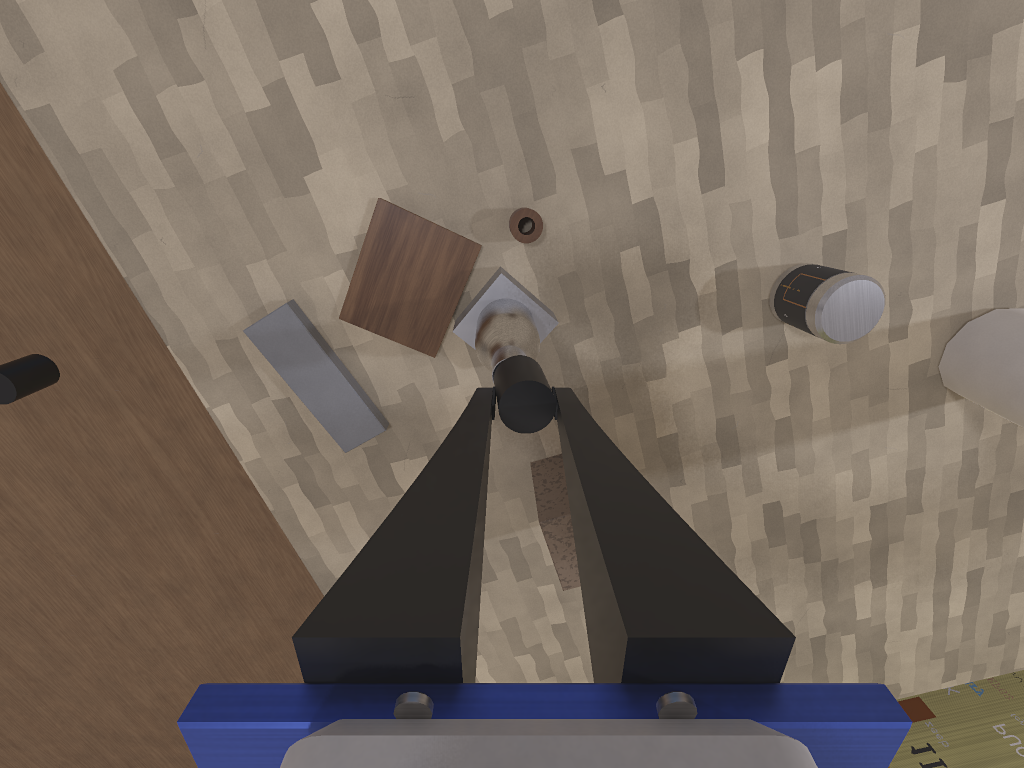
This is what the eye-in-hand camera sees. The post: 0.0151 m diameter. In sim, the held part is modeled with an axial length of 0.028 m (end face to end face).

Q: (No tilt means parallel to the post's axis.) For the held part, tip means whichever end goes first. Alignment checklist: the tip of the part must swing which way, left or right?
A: right
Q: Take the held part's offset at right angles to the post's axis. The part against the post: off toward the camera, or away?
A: away
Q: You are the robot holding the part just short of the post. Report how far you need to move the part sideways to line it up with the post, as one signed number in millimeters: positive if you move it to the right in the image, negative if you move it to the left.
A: -2.8 mm
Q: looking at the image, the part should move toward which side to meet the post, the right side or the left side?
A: the left side
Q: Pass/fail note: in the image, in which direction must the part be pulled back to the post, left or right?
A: Left
